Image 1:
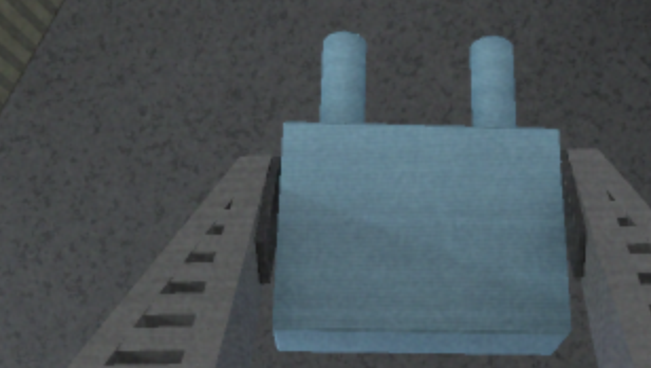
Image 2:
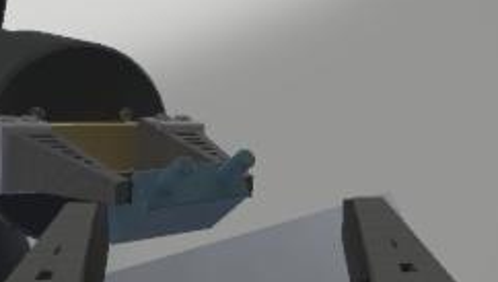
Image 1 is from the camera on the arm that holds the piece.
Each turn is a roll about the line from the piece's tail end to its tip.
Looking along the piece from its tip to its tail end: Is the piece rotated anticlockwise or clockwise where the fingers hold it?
Anticlockwise
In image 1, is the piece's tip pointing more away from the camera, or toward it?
Away
